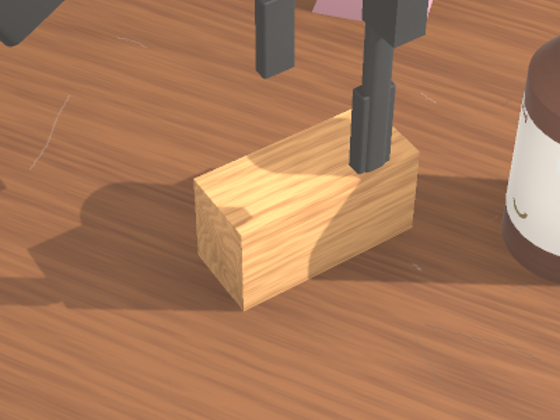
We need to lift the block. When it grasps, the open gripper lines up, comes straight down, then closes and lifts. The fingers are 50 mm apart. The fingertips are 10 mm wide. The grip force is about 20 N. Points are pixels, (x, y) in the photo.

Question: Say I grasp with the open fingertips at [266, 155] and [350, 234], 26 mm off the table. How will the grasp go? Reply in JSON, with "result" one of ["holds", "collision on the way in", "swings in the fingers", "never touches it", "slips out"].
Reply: {"result": "holds"}
